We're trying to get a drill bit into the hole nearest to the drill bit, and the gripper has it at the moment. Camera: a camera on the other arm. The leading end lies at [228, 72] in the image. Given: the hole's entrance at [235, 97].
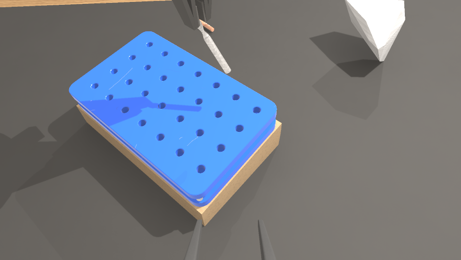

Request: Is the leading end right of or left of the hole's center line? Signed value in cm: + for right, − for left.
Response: -0.3

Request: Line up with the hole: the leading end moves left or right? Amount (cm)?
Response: Right, 0.3 cm

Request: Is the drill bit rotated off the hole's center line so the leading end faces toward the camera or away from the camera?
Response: Toward

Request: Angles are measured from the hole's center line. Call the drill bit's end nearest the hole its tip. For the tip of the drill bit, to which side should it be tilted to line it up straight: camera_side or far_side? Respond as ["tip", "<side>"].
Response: ["tip", "far_side"]

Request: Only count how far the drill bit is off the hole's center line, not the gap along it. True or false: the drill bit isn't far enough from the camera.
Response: True

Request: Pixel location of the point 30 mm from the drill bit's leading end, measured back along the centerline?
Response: [205, 34]

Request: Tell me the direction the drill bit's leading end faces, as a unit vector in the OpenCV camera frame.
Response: [0.51, 0.73, 0.46]

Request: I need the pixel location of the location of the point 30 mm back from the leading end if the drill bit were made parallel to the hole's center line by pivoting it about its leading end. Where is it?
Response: [224, 38]

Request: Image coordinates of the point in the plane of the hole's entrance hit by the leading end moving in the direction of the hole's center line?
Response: [231, 100]
